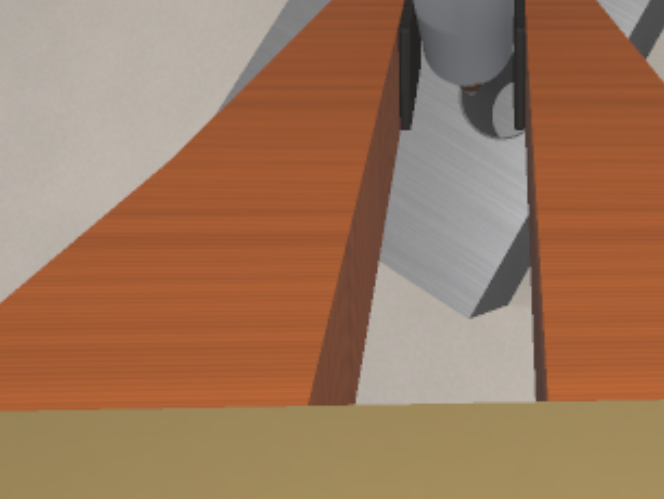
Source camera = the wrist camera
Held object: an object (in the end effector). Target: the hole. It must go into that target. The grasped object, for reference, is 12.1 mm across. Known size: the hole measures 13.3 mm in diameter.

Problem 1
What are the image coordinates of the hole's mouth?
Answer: (502, 95)
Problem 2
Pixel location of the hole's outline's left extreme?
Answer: (461, 95)
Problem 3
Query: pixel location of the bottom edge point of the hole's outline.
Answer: (501, 137)
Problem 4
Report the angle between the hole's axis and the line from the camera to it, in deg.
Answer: 11
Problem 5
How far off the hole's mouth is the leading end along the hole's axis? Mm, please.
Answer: Hard to tell when looking along the axis: roughly 0 to 16 mm. A side view would help.
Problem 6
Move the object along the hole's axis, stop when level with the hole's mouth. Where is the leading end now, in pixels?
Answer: (481, 97)
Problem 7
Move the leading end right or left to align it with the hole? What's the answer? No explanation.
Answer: Right
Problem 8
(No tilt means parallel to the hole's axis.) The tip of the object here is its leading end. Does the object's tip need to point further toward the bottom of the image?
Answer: No
